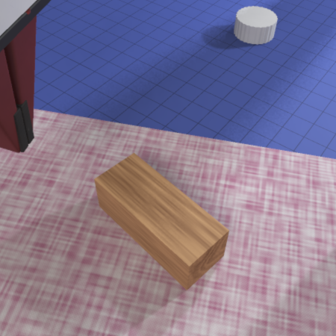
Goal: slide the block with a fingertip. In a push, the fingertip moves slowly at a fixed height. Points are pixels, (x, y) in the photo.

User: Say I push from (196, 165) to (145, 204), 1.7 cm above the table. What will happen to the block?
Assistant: It slides, and turns counterclockwise by about 30° (seen from above).
